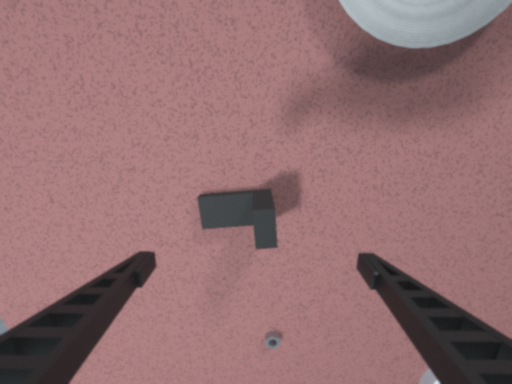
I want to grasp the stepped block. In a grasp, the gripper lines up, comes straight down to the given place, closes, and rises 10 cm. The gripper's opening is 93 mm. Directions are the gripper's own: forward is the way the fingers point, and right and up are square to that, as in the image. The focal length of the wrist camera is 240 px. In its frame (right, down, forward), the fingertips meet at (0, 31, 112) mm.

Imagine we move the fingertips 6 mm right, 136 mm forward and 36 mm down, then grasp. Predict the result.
It's held firmly, and lifts cleanly.
